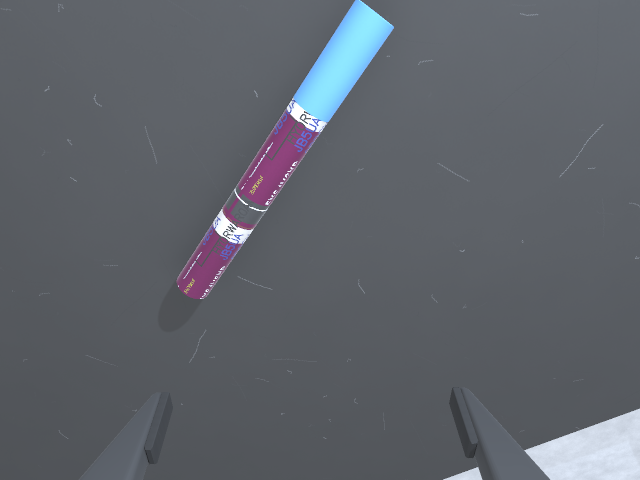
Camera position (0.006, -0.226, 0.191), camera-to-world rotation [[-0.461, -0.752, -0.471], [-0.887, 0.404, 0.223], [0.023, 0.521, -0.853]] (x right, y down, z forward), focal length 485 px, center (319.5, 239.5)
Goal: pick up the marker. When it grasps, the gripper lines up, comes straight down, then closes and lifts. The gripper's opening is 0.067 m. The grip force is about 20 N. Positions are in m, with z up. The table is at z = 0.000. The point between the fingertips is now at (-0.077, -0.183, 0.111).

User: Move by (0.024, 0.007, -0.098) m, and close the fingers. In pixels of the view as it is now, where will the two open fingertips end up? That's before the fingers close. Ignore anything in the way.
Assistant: (180, 168) and (351, 167)

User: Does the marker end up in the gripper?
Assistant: No

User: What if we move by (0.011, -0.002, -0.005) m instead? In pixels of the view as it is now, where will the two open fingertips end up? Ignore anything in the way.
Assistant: (155, 351) and (438, 347)

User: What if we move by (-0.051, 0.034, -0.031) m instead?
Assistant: (200, 446) and (386, 443)

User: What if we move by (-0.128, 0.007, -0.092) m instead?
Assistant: (349, 409) and (475, 407)
